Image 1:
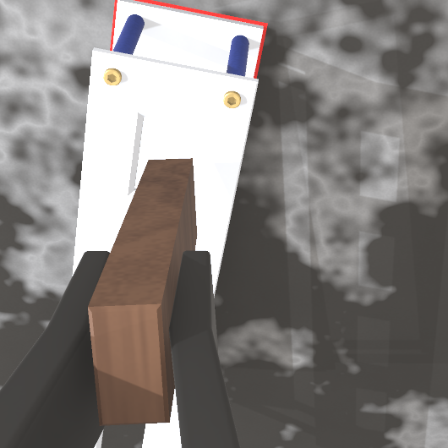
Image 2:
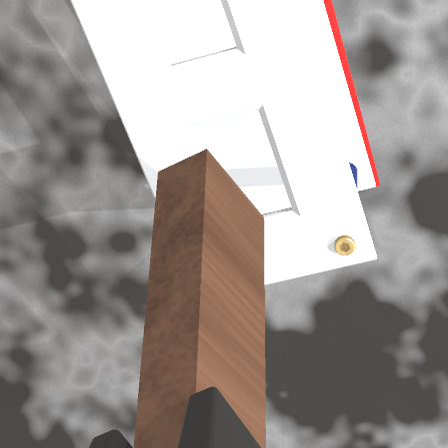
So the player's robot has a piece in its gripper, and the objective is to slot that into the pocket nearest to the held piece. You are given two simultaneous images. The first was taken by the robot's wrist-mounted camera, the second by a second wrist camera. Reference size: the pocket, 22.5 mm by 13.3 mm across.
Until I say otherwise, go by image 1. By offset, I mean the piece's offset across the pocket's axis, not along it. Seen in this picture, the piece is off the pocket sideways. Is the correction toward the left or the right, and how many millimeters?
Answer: Toward the left, 4.5 mm
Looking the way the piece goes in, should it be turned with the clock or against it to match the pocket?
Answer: With it
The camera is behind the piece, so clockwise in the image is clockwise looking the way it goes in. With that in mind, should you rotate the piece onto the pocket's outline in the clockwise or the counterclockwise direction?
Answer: Rotate it in the clockwise direction.
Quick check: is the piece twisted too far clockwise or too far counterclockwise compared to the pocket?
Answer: counterclockwise
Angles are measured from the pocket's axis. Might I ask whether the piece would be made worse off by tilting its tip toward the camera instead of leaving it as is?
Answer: No
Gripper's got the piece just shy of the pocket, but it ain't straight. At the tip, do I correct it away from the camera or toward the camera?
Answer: Toward
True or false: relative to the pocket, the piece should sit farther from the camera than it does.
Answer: False
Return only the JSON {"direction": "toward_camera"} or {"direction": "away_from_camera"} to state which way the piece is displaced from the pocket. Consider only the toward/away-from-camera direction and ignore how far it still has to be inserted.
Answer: {"direction": "away_from_camera"}
